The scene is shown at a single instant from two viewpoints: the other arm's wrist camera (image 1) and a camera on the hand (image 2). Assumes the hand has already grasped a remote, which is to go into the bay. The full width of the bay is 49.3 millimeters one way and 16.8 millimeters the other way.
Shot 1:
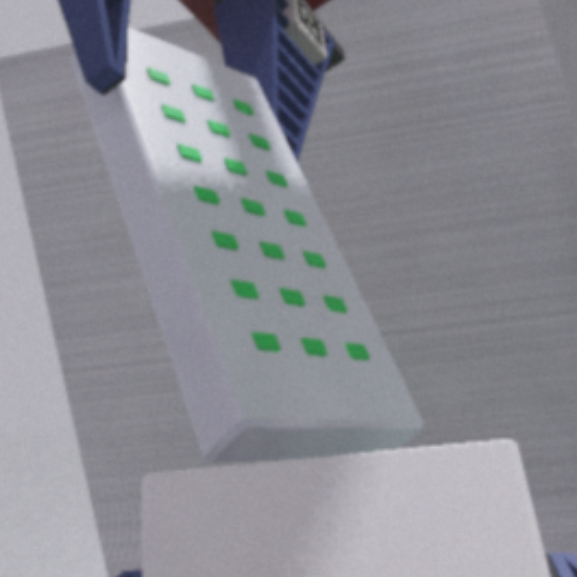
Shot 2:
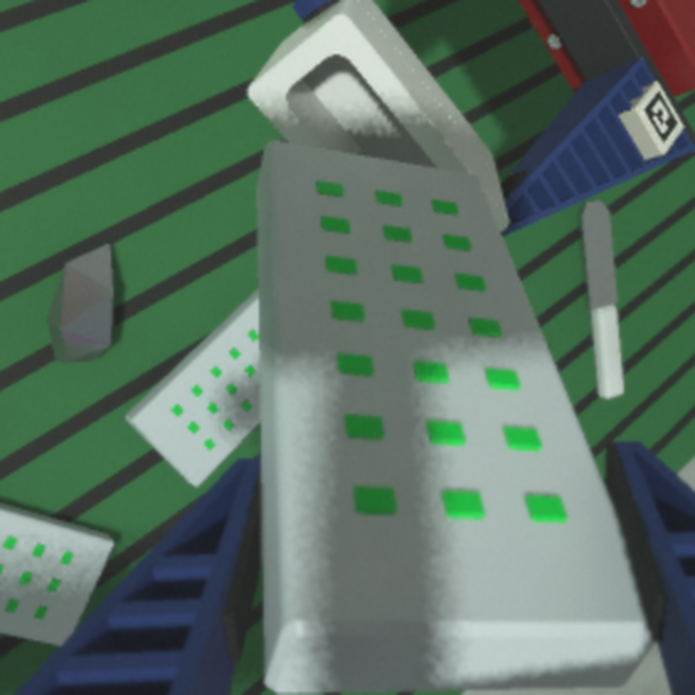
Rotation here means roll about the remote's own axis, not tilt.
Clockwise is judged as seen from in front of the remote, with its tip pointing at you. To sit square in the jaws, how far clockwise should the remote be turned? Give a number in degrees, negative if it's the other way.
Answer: 19
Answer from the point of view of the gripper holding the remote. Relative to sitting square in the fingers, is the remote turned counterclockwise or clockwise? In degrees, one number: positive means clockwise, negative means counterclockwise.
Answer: 19
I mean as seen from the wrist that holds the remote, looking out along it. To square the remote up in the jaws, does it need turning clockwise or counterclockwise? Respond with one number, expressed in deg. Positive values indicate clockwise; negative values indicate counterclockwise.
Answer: -19
